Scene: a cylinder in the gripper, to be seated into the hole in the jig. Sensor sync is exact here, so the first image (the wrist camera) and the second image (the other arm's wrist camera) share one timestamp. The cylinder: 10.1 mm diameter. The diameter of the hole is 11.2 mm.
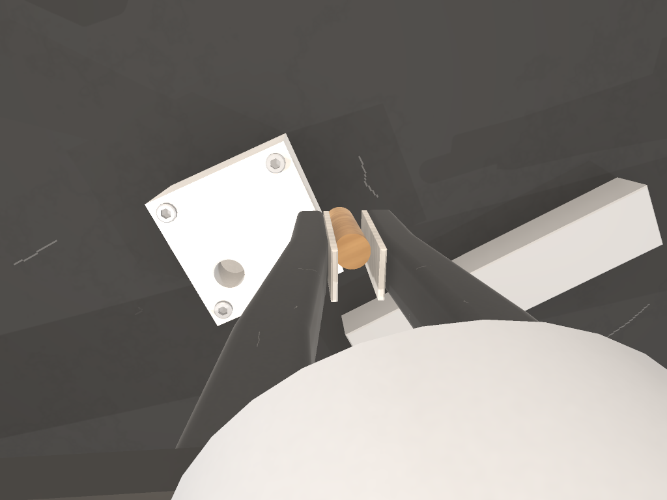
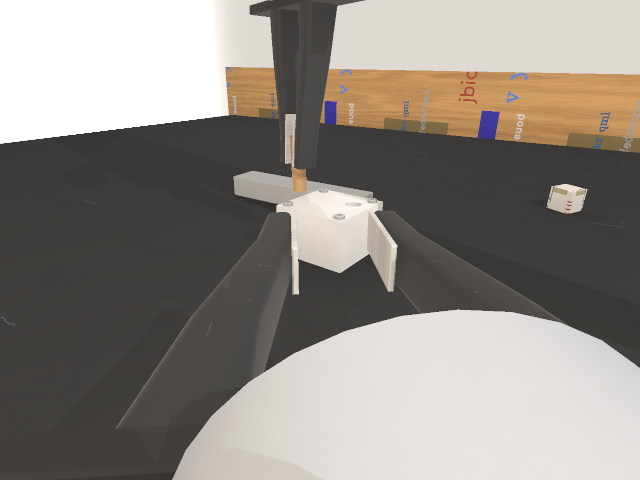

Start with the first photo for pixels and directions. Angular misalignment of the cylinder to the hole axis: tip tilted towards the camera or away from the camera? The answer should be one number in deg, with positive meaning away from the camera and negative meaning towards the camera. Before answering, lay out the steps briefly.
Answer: Tip at [339, 221]
30 mm back along its center line: [348, 243]
If it were straight, that would be at [348, 248]
The difference has a component of 5.0 px towards the camera
At about 3.28 px/mm, that's 5.0 / 3.28 = 1.5 mm
Its rear end leans asin(1.5 / 30) = 3° that way, so its tip points away from the camera
So: +3

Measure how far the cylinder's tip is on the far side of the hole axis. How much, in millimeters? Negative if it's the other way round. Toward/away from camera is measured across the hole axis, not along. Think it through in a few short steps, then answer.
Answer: The first photo: tip at [339, 221], hole at [229, 274]
The second photo: tip at [299, 190], hole at [353, 203]
Let g be the gap along the axis, d the offset away from the first photo's camera, and s the offset to the right in the first photo
s ≈ 37.6 mm
In the first photo it looks -30.4 mm out along the axis: 0.4 g + 0.88 d - 0.26 s = -30.4
In the second photo it looks 8.5 mm out along the axis: 0.95 g + 0.15 d + 0.27 s = 8.5
Solving: g = 2.1 mm, d = -24.4 mm
So: -24.4
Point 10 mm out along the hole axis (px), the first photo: [225, 285]
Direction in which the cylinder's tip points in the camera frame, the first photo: [-0.08, -0.27, 0.96]
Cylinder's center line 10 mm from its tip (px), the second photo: [299, 176]
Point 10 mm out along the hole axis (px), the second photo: [354, 189]
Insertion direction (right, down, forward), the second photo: [-0.01, 0.91, 0.41]
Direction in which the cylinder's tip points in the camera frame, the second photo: [0.03, 0.90, 0.43]
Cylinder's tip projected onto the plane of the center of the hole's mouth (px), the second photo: [299, 192]
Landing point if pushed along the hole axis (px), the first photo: [338, 219]

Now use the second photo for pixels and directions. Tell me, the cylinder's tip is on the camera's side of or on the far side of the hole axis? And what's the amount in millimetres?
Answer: 24.1 mm to the far side

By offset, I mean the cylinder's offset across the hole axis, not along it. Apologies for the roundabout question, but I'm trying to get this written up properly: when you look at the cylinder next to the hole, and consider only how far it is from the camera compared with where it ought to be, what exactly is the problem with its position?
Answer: It's too far from the camera
